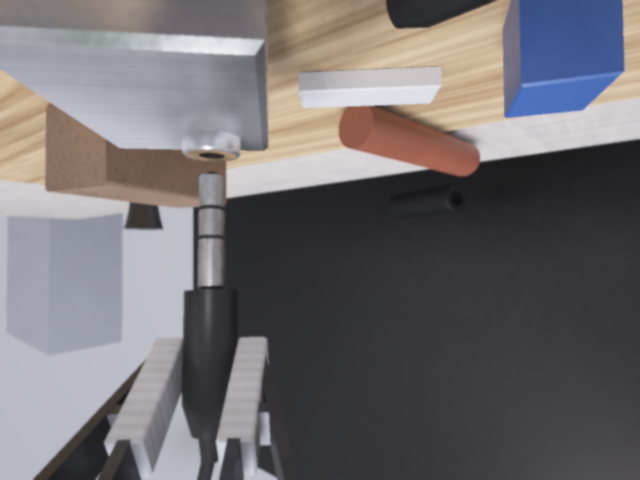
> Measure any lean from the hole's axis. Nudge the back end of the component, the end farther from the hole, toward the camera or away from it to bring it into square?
Away from it

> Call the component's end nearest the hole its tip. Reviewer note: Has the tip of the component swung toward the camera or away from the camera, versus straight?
The tip has swung 9° away from the camera.
